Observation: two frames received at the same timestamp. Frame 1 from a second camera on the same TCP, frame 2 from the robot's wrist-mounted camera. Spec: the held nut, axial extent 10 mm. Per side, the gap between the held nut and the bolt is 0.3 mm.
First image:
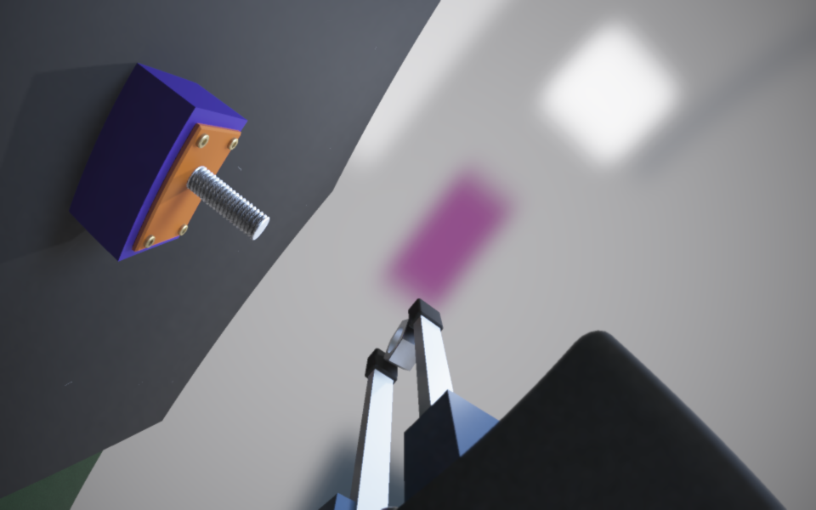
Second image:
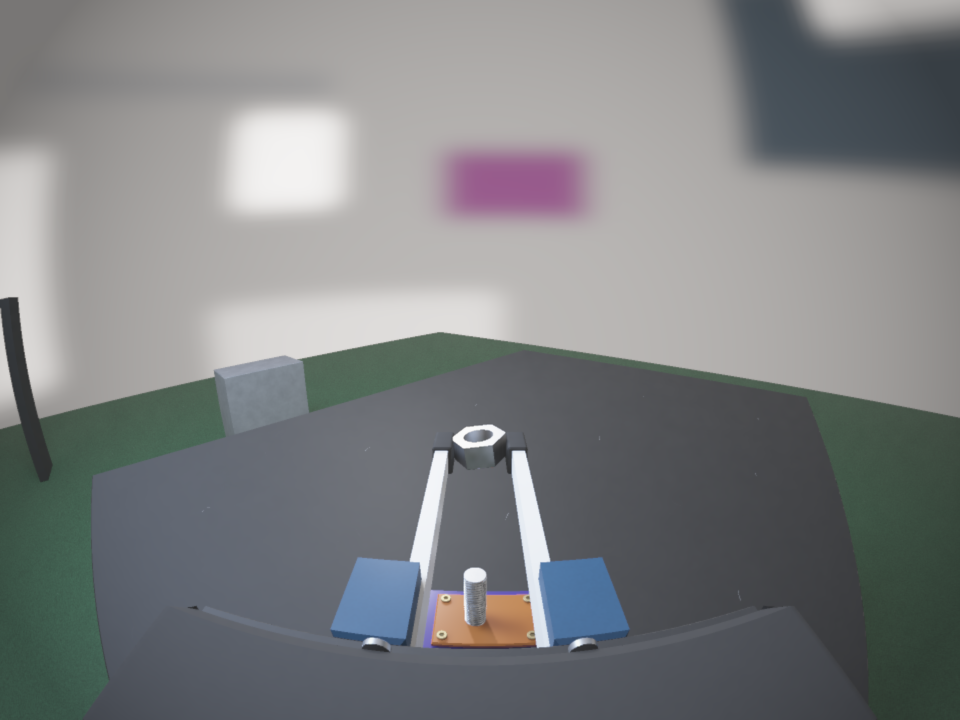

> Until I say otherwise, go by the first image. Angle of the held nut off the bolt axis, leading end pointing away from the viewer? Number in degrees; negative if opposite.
3.6
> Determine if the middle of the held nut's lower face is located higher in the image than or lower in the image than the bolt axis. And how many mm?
Lower, 4.1 mm
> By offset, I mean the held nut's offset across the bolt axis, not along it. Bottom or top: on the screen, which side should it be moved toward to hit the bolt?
top
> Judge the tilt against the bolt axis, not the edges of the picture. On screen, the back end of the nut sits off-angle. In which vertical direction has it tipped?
Up
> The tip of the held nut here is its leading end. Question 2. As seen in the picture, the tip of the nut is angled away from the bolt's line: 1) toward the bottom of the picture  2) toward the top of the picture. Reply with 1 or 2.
1
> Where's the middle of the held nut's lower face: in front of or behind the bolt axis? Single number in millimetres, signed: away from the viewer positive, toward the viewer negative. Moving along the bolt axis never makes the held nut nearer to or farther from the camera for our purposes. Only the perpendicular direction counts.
-2.0
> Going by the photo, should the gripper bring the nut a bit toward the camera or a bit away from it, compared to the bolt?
A bit away from the camera, 2.0 mm.
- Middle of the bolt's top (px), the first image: [261, 229]
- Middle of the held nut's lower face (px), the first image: [395, 339]
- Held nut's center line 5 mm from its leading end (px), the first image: [405, 344]
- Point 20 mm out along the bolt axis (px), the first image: [299, 258]
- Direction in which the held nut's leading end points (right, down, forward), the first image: [-0.87, -0.49, -0.10]
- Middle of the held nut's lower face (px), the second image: [481, 457]
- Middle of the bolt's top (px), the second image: [475, 574]
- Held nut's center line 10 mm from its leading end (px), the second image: [478, 436]
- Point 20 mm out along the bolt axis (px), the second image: [474, 546]
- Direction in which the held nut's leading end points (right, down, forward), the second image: [0.13, 0.96, 0.24]
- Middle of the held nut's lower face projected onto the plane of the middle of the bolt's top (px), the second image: [481, 579]
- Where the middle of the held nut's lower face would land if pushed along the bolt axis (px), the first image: [254, 236]
